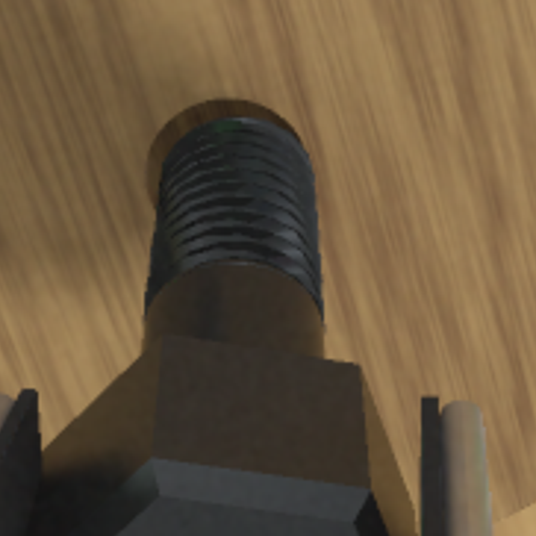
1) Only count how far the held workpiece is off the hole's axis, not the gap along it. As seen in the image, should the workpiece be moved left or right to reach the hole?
Left
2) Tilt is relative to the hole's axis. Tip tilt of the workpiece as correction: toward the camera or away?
As correction, the tip should be tilted 7° away from the camera.
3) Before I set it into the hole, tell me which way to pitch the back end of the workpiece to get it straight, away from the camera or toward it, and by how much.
Toward the camera by 7°
